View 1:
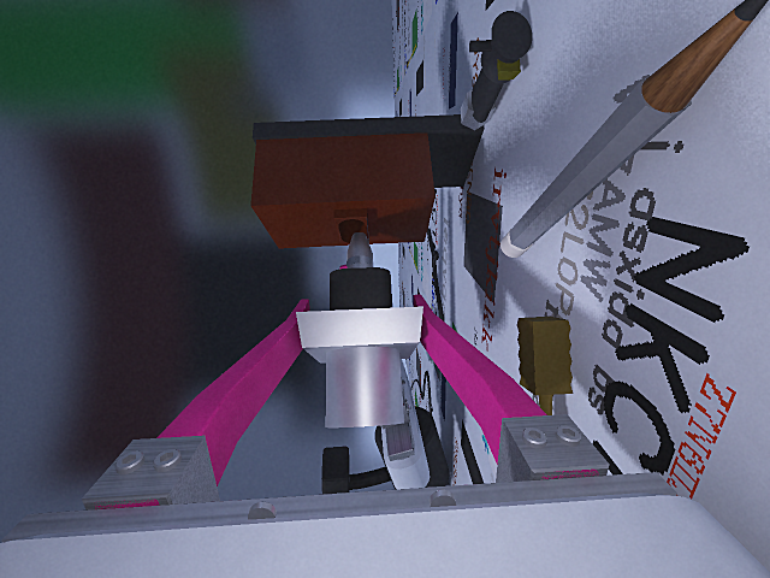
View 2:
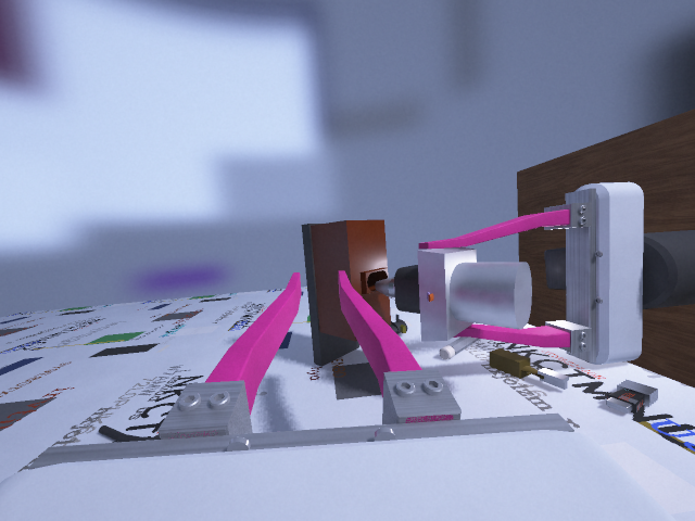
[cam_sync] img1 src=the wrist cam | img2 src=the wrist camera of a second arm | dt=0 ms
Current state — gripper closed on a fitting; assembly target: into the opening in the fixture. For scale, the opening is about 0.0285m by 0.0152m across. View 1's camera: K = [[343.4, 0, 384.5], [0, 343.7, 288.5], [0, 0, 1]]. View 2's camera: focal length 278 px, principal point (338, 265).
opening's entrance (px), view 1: (353, 232)
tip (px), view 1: (359, 238)
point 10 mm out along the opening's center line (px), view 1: (353, 247)
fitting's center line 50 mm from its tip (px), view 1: (362, 322)
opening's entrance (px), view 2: (377, 280)
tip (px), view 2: (380, 285)
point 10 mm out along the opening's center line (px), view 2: (387, 281)
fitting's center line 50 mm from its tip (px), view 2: (438, 289)
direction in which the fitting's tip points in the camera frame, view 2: [-0.71, 0.00, 0.71]
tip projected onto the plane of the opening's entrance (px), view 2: (377, 285)
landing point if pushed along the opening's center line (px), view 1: (359, 233)

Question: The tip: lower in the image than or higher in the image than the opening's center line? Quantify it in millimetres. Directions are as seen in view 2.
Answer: lower, 3.8 mm

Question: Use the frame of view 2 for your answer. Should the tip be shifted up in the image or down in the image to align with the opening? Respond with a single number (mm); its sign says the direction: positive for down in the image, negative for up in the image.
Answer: -3.8

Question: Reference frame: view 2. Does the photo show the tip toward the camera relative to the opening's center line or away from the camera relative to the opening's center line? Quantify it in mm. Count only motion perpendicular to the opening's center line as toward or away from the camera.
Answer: toward, 0.9 mm

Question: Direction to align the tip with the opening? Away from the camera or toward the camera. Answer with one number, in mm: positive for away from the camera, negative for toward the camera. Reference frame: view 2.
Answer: 0.9

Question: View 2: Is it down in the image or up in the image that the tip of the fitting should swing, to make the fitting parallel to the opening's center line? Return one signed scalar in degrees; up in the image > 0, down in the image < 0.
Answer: 0
